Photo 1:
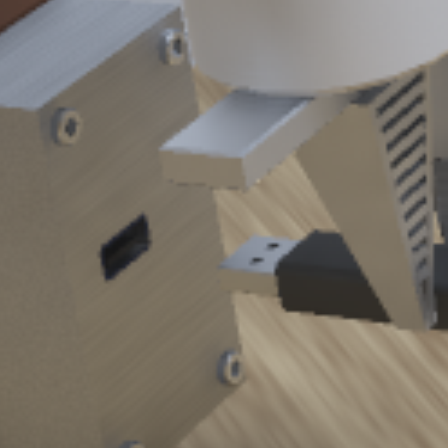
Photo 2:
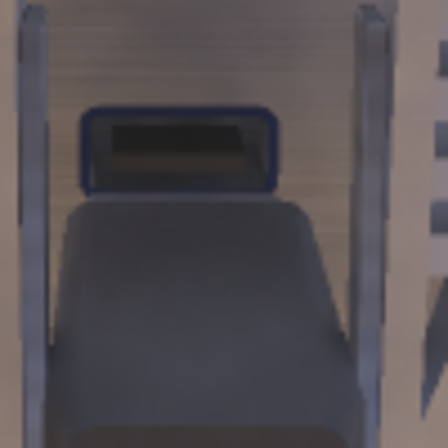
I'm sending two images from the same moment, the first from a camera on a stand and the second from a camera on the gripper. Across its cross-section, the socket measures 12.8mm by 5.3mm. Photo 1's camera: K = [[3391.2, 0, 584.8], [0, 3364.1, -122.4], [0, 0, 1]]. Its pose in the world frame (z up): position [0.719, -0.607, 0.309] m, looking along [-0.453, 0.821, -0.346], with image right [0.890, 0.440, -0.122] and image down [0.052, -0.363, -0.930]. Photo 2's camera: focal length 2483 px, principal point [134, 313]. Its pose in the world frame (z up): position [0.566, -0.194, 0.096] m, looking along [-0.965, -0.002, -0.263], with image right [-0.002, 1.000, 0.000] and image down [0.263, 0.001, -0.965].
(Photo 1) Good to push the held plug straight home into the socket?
Yes. It's lined up and straight, so guide it straight in.
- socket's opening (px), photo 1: [125, 247]
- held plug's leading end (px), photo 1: [236, 262]
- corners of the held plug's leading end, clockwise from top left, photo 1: [215, 266], [253, 234], [257, 257], [220, 290]
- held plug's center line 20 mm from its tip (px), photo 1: [339, 274]
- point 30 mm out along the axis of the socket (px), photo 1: [275, 265]
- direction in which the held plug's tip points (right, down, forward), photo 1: [-0.89, -0.05, 0.45]
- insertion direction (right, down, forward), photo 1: [-0.89, -0.05, 0.45]
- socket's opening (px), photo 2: [178, 153]
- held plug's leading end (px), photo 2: [183, 228]
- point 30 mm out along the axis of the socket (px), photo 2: [186, 254]
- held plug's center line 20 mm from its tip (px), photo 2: [190, 312]
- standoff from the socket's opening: 22.4 mm
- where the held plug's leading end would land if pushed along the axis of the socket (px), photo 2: [178, 156]
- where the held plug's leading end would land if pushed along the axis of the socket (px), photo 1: [125, 248]
